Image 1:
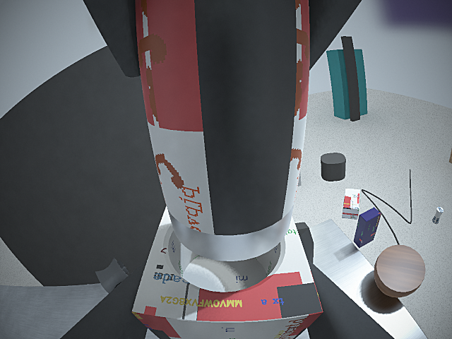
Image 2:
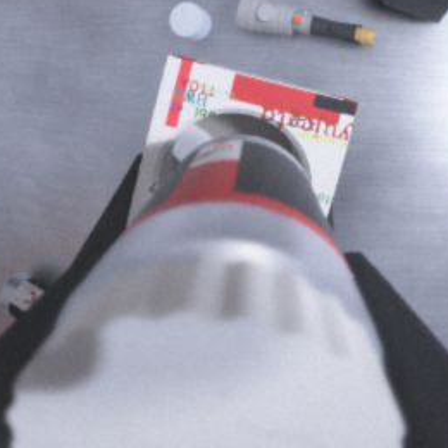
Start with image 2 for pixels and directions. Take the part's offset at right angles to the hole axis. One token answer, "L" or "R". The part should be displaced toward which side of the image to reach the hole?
L
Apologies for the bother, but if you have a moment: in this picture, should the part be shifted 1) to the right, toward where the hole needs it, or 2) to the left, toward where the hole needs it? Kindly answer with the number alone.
2
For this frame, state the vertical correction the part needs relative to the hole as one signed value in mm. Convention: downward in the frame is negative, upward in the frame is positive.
+1.7 mm
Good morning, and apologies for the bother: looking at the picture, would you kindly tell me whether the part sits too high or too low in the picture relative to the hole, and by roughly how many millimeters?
Too low, by 1.7 mm
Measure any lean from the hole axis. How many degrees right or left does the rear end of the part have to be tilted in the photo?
2° right.
